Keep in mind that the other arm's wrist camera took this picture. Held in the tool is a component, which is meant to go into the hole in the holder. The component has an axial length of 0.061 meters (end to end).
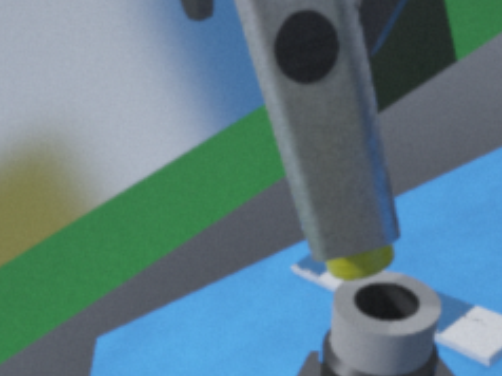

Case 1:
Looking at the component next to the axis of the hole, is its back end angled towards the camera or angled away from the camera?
away
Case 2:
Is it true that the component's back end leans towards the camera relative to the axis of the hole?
no
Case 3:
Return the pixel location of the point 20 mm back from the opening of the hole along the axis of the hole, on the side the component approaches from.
(401, 192)
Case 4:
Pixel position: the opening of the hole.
(386, 300)
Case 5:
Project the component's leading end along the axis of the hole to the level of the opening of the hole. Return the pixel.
(357, 301)
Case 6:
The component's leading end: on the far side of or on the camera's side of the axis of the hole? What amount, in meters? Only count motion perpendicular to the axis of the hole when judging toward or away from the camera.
camera's side, 0.0009 m
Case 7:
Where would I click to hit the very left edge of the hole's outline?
(353, 297)
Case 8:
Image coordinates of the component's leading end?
(361, 263)
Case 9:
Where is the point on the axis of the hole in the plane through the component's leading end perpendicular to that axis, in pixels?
(391, 263)
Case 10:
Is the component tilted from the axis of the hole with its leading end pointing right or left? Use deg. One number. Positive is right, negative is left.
17.5
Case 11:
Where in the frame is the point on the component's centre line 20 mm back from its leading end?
(332, 142)
